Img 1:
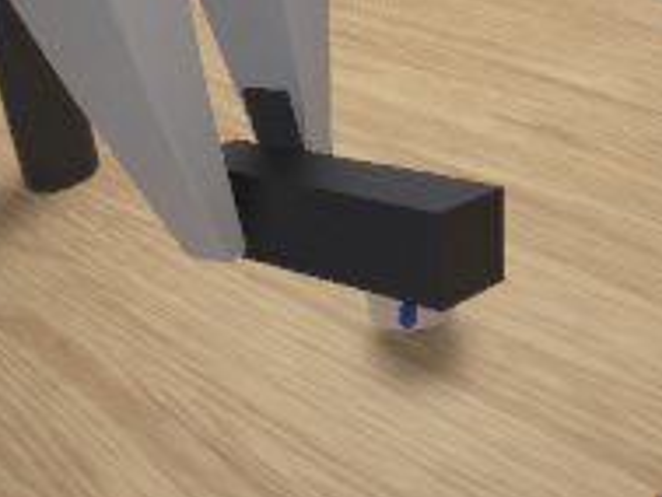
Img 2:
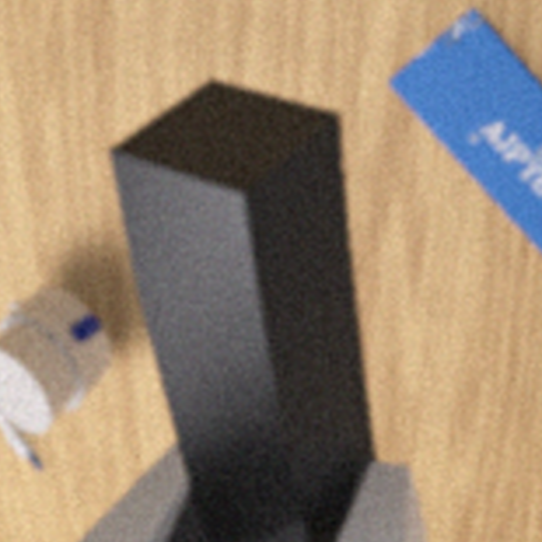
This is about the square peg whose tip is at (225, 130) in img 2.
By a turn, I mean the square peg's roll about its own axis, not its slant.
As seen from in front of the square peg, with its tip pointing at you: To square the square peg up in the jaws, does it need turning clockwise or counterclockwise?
counterclockwise
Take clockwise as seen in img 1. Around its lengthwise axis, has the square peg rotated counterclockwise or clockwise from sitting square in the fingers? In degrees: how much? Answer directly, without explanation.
clockwise, 14°
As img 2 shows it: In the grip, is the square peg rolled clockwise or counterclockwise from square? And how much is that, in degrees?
clockwise, 14°
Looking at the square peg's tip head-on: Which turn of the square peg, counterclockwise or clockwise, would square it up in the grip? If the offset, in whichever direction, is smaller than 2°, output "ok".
counterclockwise
